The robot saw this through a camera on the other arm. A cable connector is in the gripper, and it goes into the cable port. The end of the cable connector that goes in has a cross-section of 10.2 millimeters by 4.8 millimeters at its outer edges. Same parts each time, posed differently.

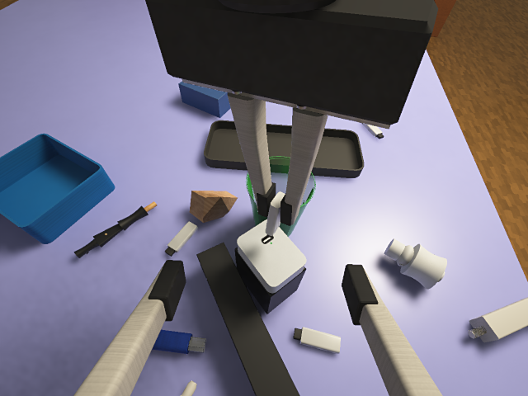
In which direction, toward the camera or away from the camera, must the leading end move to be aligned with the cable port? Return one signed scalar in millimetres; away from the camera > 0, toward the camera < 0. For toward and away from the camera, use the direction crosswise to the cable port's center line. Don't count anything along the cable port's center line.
3.3
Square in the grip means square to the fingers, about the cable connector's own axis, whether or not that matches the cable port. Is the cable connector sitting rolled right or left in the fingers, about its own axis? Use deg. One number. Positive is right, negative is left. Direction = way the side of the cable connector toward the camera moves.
-3.2
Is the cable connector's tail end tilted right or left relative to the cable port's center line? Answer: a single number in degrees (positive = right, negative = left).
2.8
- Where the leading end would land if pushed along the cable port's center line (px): (270, 242)

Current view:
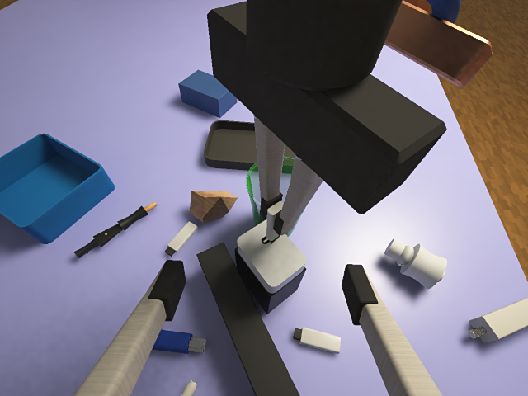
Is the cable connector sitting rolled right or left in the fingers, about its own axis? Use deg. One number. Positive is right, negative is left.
3.4
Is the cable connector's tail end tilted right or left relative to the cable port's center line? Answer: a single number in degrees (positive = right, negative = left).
-2.1
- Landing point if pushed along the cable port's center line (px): (274, 239)

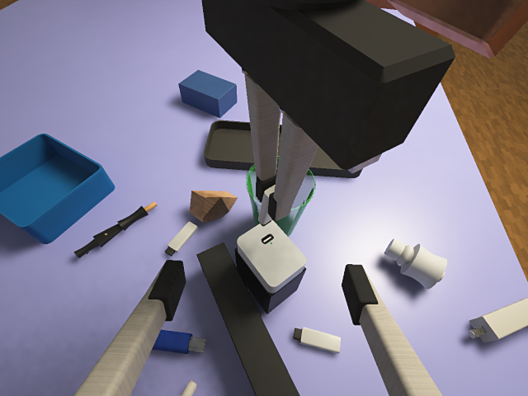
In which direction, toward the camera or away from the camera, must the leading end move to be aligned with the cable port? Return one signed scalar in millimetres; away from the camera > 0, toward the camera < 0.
-2.9
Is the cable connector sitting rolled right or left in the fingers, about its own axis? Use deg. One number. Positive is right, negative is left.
8.6
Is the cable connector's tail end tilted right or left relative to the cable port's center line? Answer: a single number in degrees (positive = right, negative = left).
5.2
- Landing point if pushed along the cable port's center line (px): (264, 235)

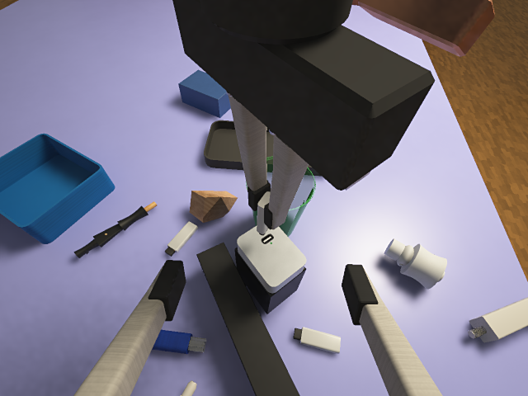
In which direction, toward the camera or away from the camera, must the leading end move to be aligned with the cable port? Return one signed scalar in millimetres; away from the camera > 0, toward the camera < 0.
1.5
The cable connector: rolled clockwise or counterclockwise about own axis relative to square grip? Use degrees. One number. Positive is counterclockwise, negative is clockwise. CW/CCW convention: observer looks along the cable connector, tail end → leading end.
22.3
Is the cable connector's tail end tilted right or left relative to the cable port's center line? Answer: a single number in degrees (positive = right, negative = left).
0.0
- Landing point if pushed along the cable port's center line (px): (263, 239)

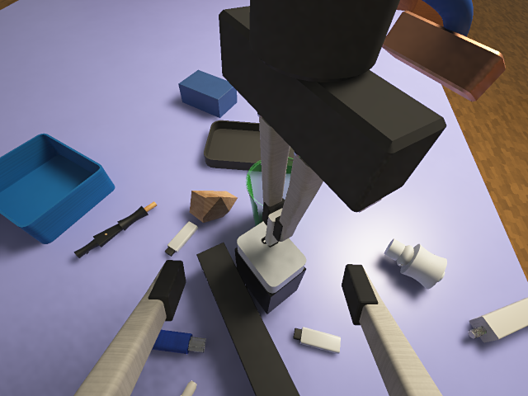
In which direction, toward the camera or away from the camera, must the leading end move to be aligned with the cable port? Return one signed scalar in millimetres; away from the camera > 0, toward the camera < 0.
5.0
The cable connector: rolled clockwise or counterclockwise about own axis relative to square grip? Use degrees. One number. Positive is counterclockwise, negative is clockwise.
0.0
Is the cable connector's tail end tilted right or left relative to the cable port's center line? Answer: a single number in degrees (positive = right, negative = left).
1.0
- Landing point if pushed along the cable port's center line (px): (272, 244)

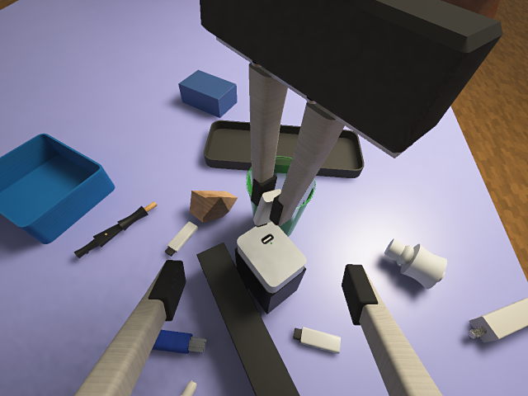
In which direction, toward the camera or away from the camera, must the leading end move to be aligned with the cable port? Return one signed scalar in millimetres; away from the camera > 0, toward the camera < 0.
2.2
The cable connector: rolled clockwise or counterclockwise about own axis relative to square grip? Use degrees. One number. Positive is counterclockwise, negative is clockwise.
-18.0
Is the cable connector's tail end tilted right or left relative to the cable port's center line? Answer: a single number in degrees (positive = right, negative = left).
8.8
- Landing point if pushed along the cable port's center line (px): (260, 240)

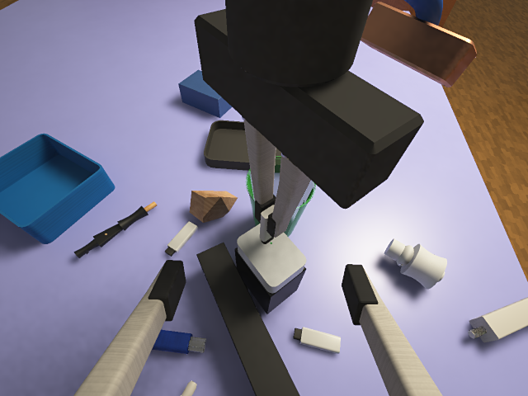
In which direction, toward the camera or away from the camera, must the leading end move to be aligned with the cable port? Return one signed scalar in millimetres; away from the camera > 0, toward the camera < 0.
0.0
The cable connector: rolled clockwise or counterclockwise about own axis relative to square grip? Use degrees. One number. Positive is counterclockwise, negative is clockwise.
0.0
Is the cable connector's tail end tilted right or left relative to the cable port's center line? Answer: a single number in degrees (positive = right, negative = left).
0.0
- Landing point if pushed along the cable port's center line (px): (267, 238)

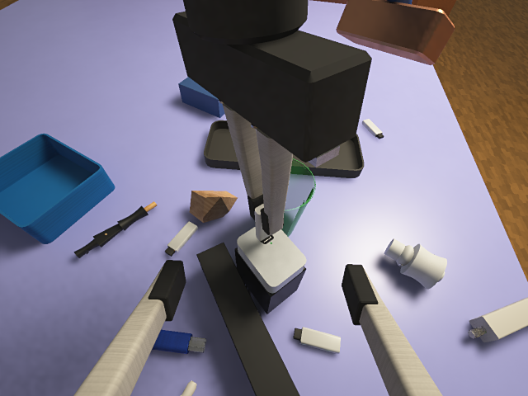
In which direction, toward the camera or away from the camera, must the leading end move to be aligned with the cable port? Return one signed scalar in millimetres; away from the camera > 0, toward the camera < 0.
2.5
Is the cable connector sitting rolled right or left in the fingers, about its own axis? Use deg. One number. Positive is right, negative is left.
0.0
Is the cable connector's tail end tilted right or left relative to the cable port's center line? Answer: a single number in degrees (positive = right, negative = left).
-3.1
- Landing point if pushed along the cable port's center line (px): (264, 241)
